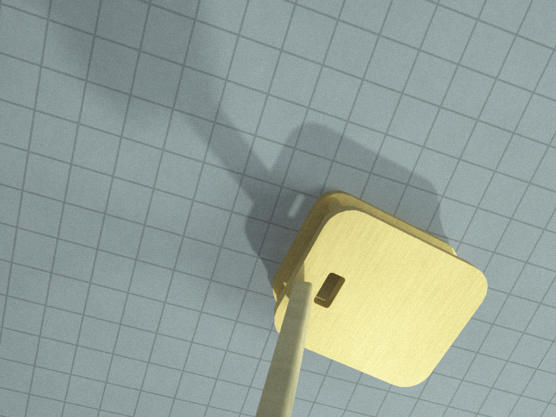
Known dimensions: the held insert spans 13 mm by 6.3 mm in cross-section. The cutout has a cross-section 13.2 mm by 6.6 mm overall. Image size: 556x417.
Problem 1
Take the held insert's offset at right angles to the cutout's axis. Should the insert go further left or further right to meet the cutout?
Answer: right
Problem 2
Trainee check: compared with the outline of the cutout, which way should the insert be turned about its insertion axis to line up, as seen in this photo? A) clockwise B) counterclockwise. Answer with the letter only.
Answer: A
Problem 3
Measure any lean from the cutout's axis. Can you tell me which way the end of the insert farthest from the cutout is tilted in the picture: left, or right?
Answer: Left
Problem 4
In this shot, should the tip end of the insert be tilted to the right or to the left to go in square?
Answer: It should be tilted to the left.
